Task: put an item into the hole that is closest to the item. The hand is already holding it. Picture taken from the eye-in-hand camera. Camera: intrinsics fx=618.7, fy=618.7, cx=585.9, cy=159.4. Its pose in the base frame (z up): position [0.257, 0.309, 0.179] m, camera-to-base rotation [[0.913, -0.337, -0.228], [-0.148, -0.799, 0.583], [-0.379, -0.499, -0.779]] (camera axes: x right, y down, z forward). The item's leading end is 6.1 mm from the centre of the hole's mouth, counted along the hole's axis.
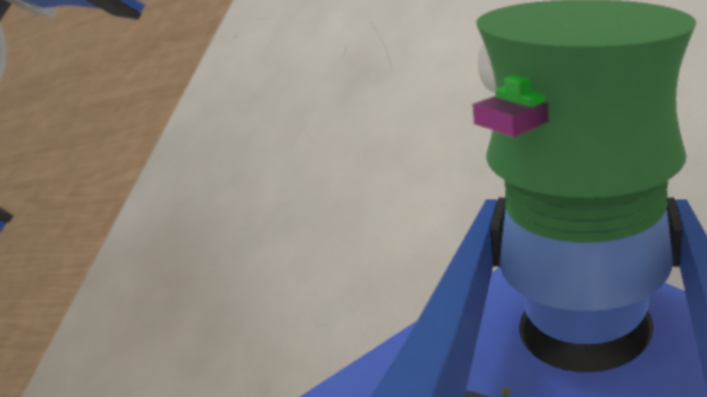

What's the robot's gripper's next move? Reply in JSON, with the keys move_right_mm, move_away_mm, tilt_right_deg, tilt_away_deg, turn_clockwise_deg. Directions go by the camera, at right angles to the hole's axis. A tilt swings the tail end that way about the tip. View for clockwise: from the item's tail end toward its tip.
{"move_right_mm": 0.0, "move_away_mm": 0.0, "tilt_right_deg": 0, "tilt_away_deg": 0, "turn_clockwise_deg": 0}

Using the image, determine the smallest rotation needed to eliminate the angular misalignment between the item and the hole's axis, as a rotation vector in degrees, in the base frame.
[0, 0, 0]

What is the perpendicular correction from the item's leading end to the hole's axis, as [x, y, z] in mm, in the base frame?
[0.0, 0.0, 0.0]

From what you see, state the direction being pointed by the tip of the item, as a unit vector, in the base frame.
[-0.40, -0.48, -0.78]
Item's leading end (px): (586, 303)
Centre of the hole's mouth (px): (586, 323)
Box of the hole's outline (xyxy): [523, 285, 649, 369]
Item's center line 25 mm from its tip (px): (586, 212)
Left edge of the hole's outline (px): (523, 323)
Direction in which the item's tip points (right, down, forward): [0.00, 0.91, 0.42]
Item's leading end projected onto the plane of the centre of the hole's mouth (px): (586, 323)
